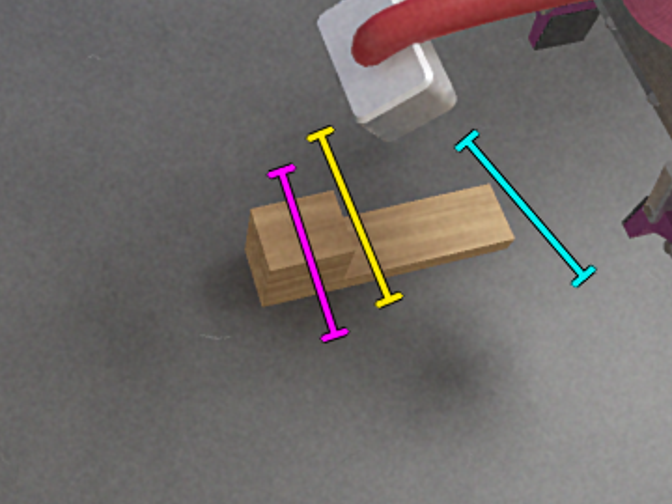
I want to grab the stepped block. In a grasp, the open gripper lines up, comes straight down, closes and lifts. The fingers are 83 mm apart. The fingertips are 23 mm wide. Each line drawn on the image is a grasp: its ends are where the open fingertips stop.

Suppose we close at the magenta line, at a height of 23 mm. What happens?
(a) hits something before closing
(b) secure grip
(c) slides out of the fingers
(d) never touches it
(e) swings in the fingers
b
